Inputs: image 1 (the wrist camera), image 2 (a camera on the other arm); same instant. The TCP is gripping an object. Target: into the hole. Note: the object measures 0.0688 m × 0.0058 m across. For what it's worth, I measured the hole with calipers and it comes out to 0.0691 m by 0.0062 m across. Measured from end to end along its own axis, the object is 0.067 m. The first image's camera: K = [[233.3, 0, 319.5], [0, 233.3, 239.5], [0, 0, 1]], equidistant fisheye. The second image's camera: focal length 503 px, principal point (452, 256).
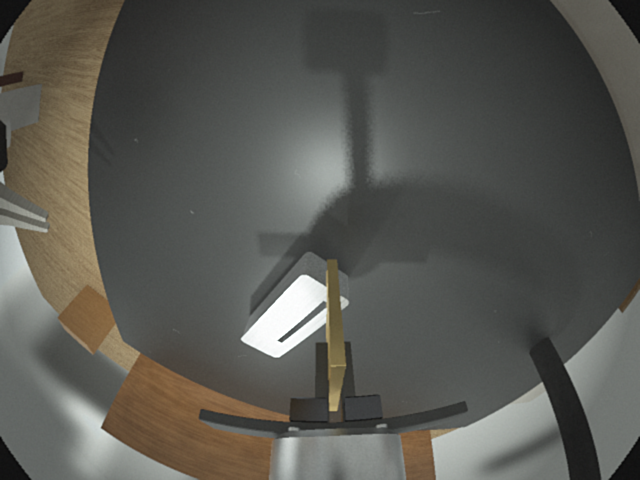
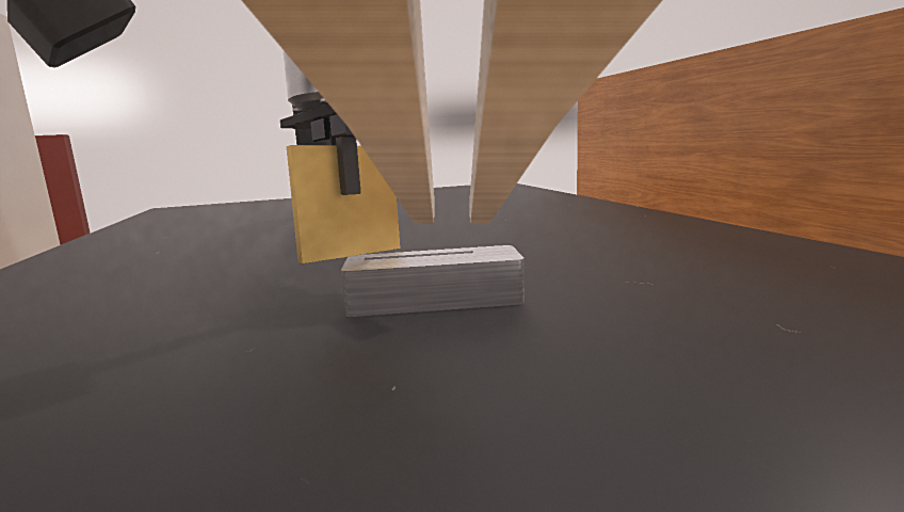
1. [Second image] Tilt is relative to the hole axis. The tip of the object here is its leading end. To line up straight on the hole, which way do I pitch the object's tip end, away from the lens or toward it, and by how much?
Away from the lens, 5°
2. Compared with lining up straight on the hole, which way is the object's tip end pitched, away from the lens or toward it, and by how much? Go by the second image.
Toward the lens, 5°
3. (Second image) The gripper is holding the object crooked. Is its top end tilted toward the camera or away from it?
away
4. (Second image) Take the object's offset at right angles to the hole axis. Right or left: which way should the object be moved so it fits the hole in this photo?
right
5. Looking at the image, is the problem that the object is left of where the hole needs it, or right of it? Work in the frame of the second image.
It's left of it.
